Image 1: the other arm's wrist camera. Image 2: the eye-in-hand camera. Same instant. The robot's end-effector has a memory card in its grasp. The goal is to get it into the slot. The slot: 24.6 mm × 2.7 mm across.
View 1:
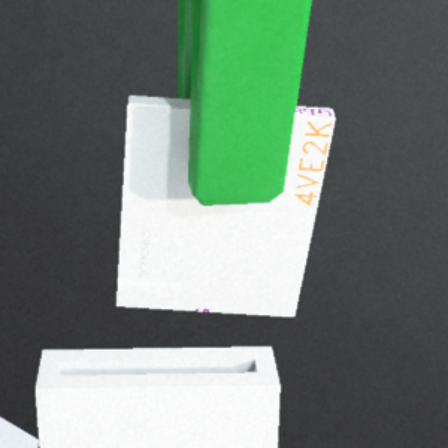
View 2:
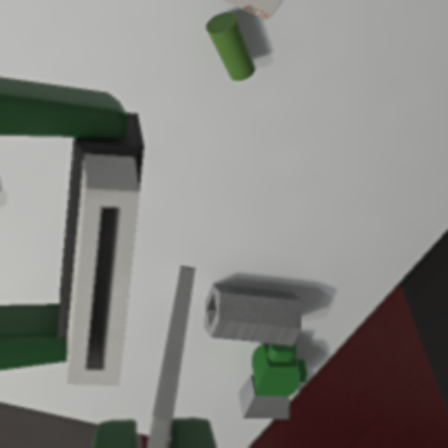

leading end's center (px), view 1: (205, 306)
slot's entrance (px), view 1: (157, 367)
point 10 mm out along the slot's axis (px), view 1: (156, 297)
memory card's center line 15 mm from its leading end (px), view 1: (216, 220)
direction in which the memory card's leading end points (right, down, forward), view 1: [-0.06, 0.86, 0.51]
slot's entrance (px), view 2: (102, 290)
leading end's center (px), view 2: (177, 341)
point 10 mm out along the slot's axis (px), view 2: (104, 327)
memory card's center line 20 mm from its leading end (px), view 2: (160, 437)
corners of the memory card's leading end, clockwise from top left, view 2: (180, 264), (195, 266), (173, 414), (159, 412)
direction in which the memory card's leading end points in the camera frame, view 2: [0.08, -0.27, 0.96]
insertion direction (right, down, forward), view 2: [-0.12, -0.21, 0.97]
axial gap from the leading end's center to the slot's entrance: 0.1 cm
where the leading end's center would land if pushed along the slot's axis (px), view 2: (176, 336)
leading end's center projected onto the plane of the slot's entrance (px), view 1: (205, 314)
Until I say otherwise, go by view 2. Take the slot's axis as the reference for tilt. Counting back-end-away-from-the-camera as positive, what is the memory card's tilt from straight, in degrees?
2 degrees
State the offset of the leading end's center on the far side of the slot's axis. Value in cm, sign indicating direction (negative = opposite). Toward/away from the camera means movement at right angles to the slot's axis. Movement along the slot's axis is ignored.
+0.9
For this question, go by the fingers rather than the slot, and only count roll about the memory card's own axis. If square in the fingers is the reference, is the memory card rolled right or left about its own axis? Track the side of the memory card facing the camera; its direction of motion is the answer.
right
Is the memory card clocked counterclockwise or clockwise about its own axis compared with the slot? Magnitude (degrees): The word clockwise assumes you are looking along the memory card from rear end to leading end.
clockwise, 1 degree
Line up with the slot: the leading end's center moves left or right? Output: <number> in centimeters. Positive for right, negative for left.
-0.9
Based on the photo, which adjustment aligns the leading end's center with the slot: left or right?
left
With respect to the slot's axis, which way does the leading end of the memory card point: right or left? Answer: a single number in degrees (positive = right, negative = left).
+12
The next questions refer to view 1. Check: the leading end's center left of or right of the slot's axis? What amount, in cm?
right, 0.6 cm
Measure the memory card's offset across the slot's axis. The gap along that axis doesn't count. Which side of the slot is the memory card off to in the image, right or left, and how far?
Right, 6 mm
